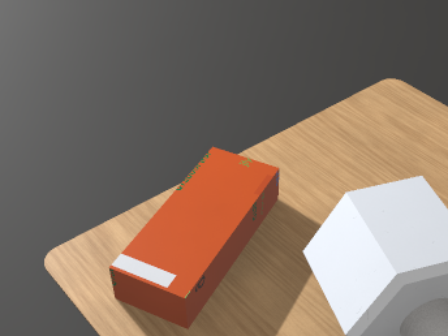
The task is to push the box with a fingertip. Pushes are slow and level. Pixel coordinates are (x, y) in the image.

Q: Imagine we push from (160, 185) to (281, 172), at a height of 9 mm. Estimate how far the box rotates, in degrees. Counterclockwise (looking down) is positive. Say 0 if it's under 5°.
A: -31
